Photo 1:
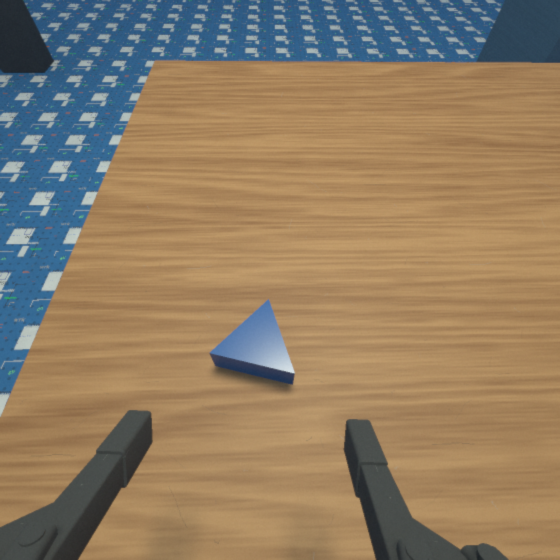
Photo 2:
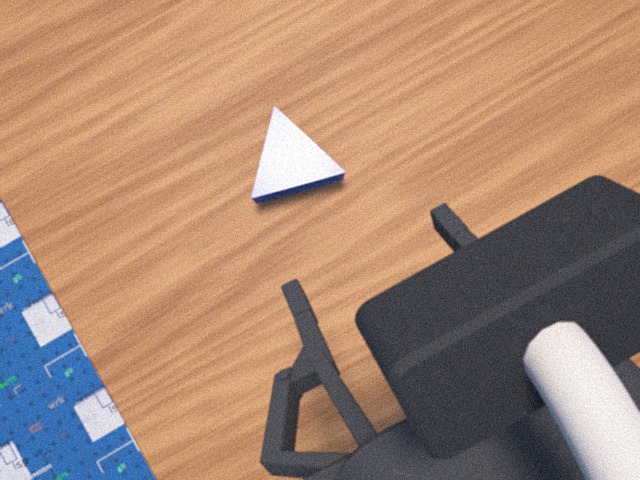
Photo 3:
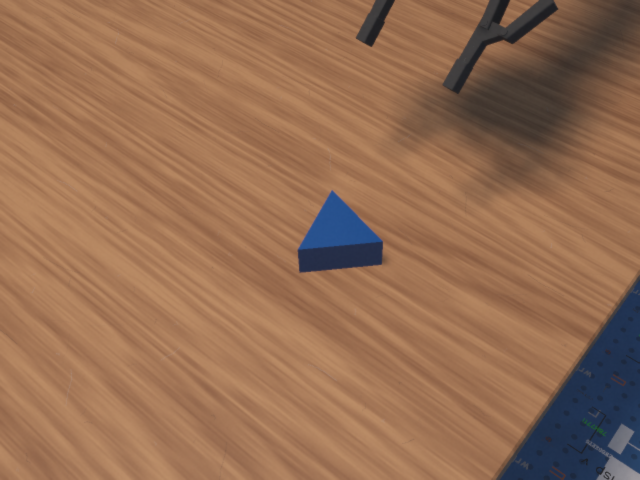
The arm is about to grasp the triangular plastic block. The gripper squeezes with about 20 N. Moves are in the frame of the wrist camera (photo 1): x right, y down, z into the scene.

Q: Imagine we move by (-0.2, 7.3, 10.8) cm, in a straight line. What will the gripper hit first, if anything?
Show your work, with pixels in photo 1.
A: Path of the gripper's tip: (248, 431) to (260, 462)
Height above the table: 12.9 cm to -0.1 cm
After 12.6 cm, a finger hits the table at (208, 467).
Answer: The table

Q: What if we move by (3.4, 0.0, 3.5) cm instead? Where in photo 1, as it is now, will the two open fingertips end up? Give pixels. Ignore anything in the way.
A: (254, 392) and (401, 398)
